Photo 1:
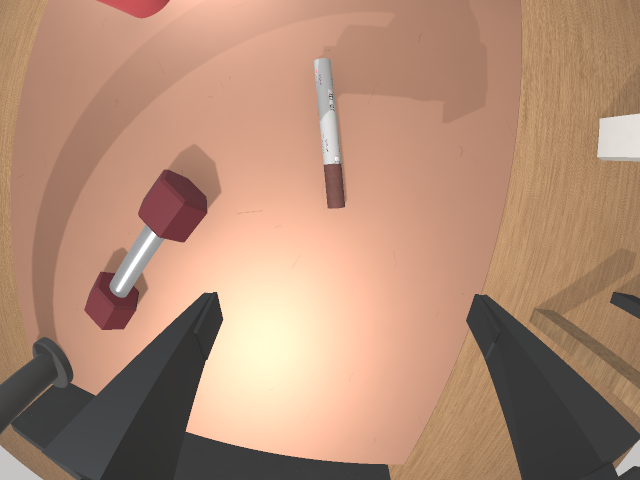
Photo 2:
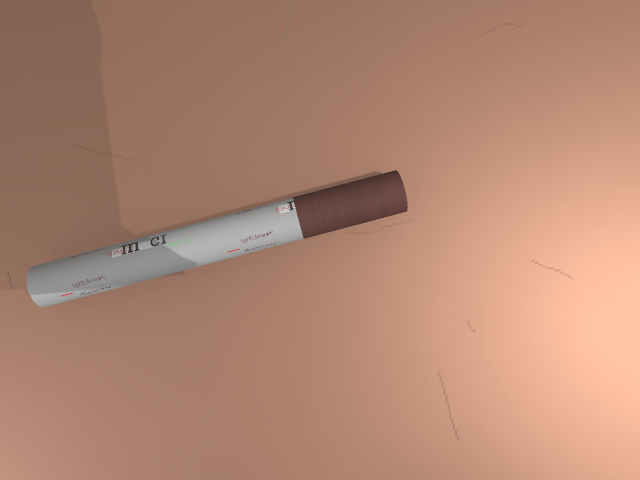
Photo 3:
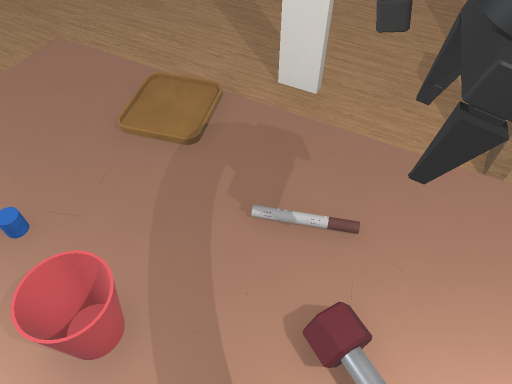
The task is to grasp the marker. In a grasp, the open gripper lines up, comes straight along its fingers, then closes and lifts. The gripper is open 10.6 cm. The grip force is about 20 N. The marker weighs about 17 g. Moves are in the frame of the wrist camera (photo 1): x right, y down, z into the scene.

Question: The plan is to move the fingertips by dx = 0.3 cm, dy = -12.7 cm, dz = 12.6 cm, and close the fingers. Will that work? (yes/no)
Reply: no

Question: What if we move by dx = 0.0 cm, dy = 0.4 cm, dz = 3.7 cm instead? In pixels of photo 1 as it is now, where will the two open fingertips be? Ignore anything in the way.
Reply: (242, 299) and (438, 300)

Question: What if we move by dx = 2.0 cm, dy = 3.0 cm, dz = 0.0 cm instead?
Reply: (271, 373) and (499, 364)
